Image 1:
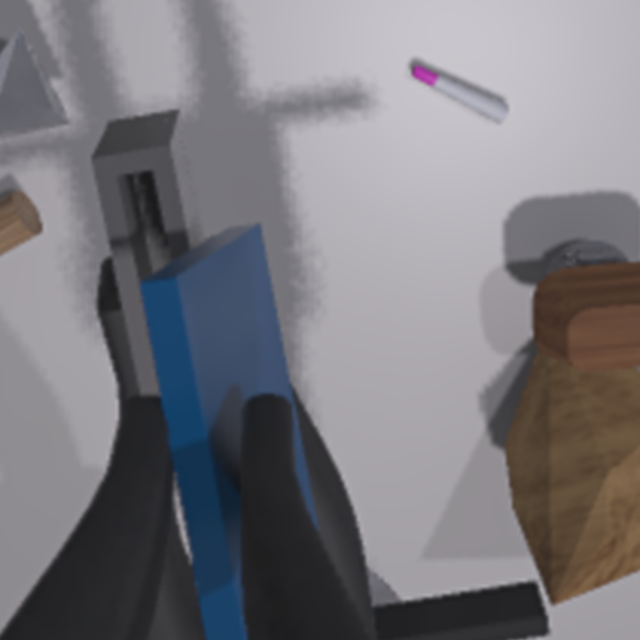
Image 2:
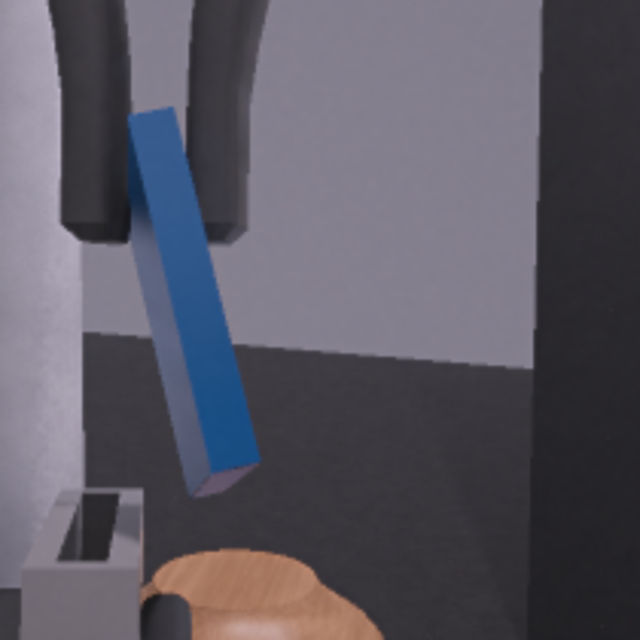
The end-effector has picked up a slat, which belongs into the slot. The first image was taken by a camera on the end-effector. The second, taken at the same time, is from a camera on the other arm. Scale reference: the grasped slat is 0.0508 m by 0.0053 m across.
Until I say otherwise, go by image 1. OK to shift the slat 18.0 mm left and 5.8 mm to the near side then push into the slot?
No. Tilt the slat's rear end 15.9° right and 7.6° to the far side, pivoting on its leading end. Twist it 2.3° clockwise, as seen from its rear end. Then make that move, and guide it straight in.
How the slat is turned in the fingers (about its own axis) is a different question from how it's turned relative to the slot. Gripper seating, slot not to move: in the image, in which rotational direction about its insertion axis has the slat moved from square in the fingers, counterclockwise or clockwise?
Counterclockwise
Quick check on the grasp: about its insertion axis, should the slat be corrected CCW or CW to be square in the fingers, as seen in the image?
CW
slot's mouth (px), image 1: (165, 323)
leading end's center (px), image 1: (274, 383)
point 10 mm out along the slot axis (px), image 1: (160, 350)
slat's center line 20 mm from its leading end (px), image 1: (239, 425)
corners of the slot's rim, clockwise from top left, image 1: (116, 175), (152, 169), (212, 464), (178, 470)
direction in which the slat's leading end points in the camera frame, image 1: [0.25, -0.05, 0.97]
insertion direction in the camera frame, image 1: [-0.01, -0.20, 0.98]
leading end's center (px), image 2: (219, 484)
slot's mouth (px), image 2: (93, 521)
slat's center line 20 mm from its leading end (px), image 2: (182, 327)
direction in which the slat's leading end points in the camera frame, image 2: [0.23, 0.95, -0.21]
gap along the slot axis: 6.5 mm
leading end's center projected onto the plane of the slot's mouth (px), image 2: (219, 537)
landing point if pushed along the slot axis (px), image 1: (274, 365)
